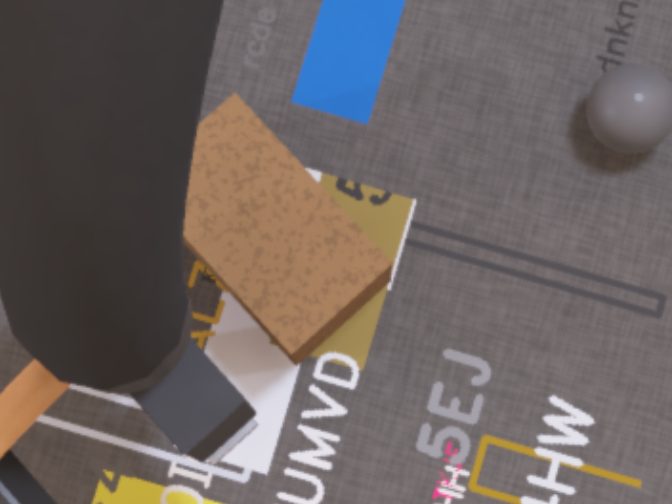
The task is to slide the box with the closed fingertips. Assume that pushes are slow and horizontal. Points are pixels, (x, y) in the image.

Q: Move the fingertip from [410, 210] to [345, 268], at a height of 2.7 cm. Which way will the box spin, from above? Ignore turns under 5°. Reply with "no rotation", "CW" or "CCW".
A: CW
